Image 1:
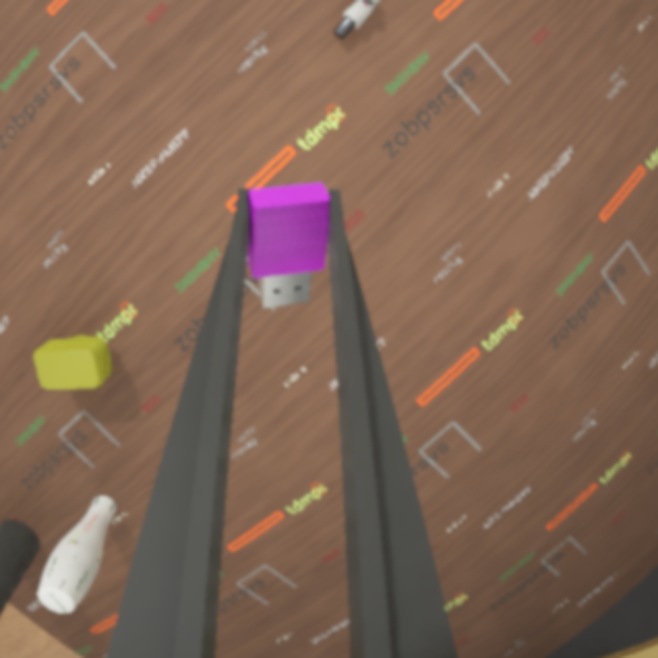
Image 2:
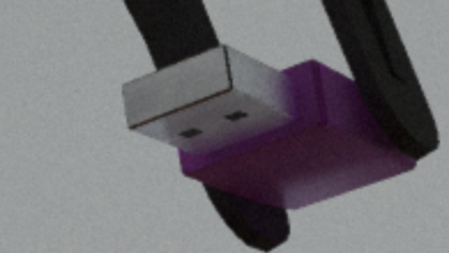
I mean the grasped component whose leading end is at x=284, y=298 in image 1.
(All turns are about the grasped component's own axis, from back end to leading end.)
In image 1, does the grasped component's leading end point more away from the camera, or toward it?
away
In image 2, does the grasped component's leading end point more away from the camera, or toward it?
toward
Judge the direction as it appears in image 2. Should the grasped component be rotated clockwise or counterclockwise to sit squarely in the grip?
counterclockwise
